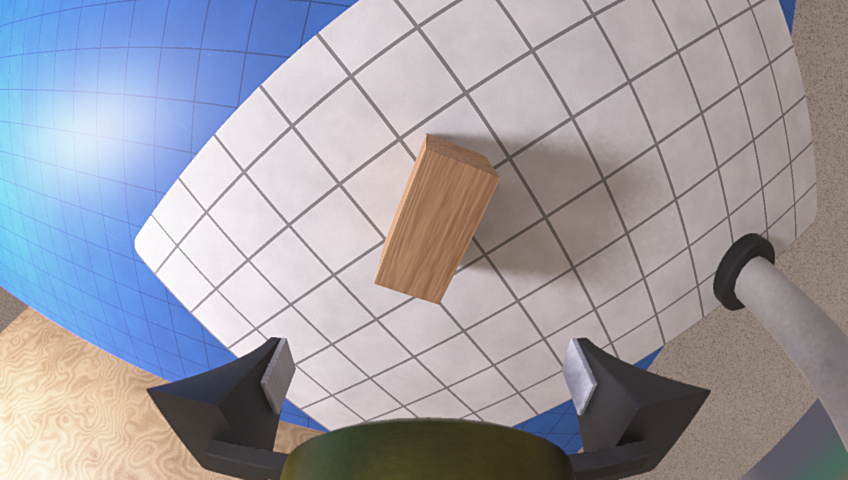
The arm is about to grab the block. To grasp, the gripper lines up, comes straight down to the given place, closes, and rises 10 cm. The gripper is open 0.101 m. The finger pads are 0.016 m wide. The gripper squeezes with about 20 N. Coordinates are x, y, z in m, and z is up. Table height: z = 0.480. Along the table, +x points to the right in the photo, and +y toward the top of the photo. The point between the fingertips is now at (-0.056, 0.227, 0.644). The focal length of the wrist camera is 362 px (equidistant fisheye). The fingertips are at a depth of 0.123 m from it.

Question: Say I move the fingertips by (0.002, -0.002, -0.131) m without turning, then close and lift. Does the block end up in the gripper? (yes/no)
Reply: yes

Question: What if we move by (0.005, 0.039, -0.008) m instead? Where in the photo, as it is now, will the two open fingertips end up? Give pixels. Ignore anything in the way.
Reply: (290, 249) and (594, 249)

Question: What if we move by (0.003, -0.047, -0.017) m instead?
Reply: (328, 398) and (538, 398)
